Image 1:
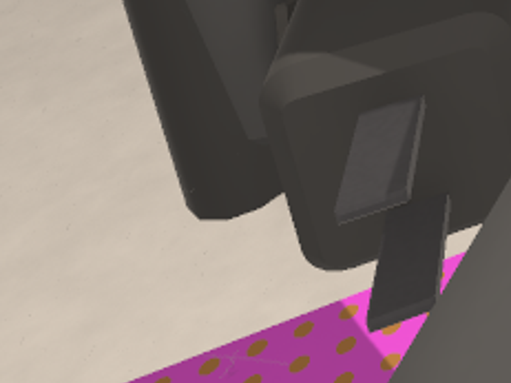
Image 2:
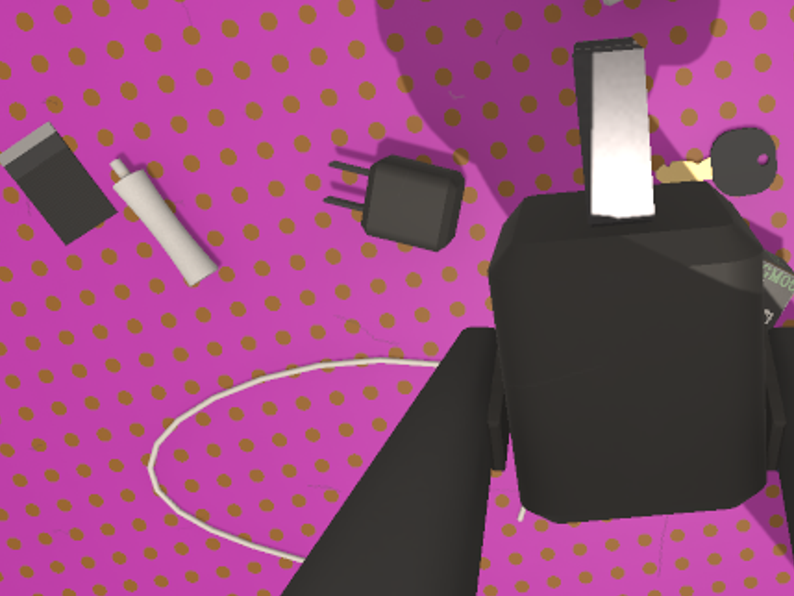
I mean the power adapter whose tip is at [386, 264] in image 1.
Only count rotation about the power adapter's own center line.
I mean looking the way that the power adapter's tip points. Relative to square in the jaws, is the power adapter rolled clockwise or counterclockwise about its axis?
Clockwise
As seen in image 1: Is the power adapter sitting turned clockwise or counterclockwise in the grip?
Counterclockwise
